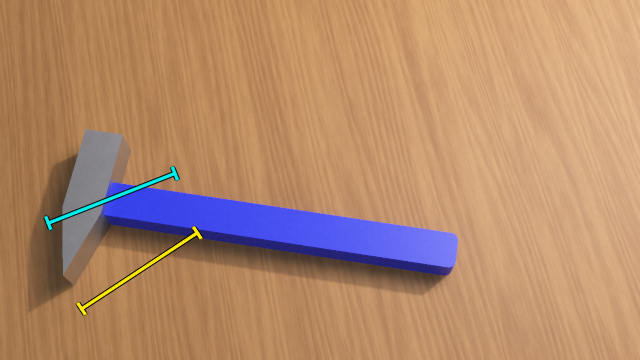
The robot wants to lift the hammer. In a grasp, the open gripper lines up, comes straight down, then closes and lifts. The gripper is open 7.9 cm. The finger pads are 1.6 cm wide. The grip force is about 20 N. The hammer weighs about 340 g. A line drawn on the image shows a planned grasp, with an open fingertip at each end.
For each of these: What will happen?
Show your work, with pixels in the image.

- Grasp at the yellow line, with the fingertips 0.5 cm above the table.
Open fingertips: [81, 308] and [197, 232]
Way in: a finger hits the hammer at [187, 215].
Answer: A finger hits the hammer on the way in.
